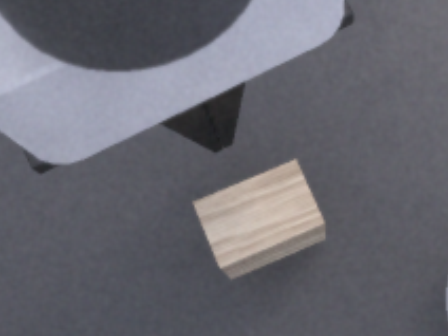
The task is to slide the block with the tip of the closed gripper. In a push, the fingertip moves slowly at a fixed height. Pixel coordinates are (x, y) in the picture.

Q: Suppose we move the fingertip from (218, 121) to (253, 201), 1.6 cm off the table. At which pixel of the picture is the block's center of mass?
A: (262, 221)

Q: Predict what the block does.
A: It slides along with almost no turn.
